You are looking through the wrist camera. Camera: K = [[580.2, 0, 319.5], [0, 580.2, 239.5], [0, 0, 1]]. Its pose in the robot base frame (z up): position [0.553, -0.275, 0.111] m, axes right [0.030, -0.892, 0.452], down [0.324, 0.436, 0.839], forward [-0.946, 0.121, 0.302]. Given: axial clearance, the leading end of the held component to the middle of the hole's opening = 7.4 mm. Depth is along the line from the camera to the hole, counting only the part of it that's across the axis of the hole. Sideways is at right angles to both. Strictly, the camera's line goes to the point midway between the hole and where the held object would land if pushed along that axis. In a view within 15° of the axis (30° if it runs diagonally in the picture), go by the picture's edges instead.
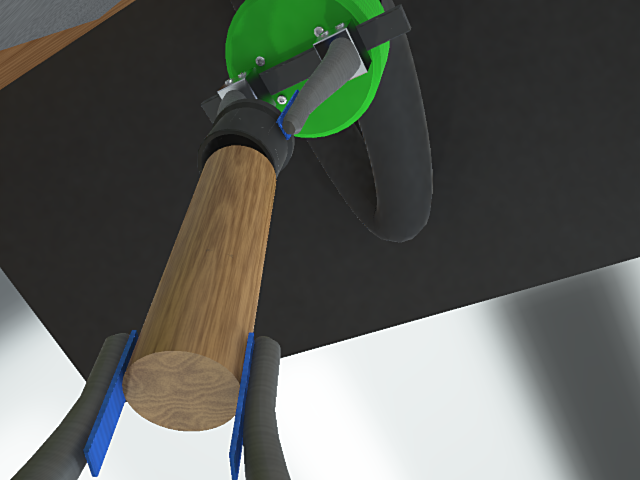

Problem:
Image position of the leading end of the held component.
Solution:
[239, 178]
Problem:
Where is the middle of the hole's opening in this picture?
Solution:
[235, 167]
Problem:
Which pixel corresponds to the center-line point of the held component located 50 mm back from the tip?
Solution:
[216, 268]
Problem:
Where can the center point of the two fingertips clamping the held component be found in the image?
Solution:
[194, 343]
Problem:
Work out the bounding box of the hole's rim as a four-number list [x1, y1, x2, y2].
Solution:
[201, 134, 270, 198]
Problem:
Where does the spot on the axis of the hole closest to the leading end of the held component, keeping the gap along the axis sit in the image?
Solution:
[229, 177]
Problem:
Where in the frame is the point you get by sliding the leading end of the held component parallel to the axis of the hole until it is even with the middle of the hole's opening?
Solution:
[245, 169]
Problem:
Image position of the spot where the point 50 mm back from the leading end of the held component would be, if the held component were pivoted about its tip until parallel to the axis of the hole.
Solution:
[188, 265]
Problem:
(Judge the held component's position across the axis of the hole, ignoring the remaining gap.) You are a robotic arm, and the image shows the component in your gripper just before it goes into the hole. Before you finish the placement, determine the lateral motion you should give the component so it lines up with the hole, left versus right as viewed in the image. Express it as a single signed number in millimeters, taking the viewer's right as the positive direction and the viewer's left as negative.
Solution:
-3 mm
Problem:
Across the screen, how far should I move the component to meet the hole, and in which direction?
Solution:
3 mm to the left
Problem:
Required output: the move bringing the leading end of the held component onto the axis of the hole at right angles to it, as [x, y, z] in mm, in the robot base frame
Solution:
[-0.6, 2.8, -1.9]
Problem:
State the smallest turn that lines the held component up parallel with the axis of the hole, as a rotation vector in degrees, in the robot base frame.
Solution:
[-2, 4, 7]
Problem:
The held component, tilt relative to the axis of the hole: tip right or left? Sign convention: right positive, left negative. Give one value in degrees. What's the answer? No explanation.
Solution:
-7
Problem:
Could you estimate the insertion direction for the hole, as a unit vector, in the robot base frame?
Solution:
[-0.95, -0.29, -0.15]
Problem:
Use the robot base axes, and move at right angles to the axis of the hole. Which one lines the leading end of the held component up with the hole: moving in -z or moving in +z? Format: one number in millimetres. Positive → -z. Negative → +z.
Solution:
+2
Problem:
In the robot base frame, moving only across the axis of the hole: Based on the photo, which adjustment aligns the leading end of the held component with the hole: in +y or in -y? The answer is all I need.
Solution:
+y
